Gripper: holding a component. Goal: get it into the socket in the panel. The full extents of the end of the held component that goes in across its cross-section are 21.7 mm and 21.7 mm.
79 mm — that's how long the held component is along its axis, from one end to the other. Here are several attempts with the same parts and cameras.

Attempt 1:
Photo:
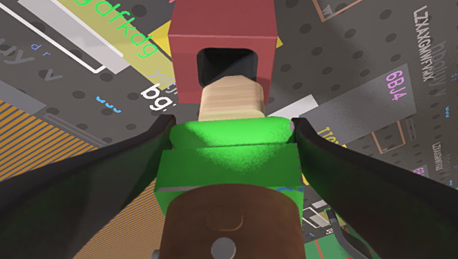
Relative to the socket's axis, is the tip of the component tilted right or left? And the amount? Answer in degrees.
0.0°

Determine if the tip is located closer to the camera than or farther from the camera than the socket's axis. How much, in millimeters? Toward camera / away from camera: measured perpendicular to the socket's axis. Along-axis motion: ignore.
Farther, 1.6 mm

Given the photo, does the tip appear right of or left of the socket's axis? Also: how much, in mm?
Right, 3.2 mm

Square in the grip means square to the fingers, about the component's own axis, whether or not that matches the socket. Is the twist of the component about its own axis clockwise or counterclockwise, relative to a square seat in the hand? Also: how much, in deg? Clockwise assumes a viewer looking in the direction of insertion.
Counterclockwise, 6.9°
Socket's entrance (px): [227, 70]

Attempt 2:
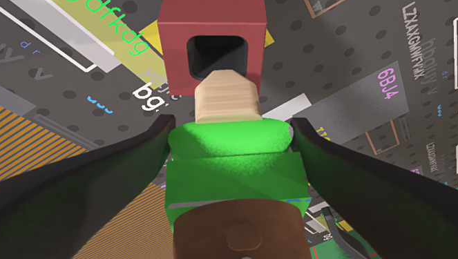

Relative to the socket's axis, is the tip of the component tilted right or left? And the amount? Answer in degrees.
Left, 5.2°

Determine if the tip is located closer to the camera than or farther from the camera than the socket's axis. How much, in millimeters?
Farther, 1.8 mm

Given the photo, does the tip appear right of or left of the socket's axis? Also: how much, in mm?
Right, 2.5 mm

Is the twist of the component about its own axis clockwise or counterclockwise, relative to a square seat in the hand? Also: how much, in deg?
Clockwise, 0.1°
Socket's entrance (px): [217, 59]
